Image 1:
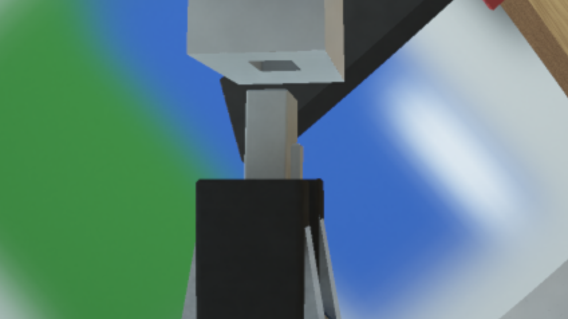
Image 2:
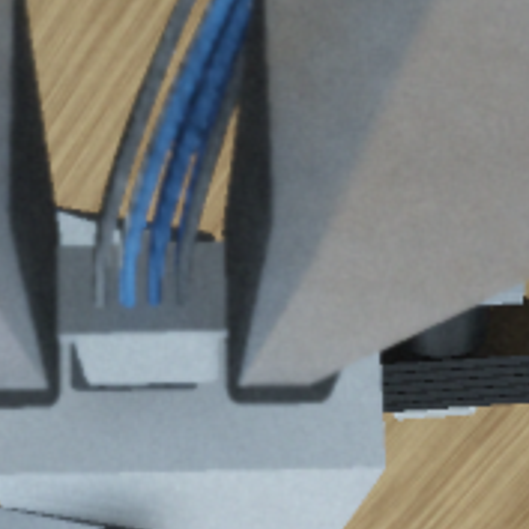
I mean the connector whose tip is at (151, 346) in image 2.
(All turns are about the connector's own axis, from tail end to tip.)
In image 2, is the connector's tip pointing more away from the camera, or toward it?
Away
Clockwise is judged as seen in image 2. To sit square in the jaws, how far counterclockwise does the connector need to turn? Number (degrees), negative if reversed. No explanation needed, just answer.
0
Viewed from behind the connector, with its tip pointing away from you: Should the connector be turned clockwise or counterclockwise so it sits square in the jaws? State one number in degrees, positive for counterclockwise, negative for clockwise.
0
